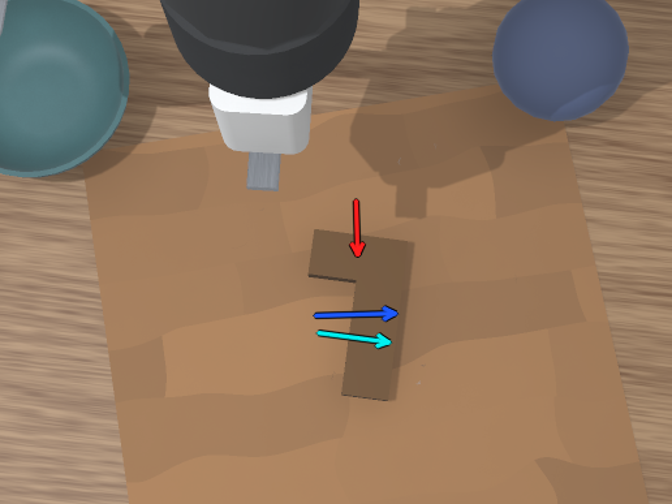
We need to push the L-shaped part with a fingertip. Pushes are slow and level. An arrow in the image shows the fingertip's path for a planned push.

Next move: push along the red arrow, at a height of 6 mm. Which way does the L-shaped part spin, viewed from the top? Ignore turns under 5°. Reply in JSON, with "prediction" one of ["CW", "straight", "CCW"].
{"prediction": "straight"}
